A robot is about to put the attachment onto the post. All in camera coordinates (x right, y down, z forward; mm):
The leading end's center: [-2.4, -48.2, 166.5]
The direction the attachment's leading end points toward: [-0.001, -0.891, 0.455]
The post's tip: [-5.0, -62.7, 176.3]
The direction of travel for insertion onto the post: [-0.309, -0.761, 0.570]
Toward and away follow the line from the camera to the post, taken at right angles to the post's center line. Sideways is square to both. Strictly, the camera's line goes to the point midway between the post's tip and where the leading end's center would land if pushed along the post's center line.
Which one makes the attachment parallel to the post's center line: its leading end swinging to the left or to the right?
Left
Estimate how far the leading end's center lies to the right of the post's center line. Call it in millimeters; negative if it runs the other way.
-3
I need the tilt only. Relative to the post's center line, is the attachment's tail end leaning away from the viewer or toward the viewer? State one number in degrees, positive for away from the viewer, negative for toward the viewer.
3
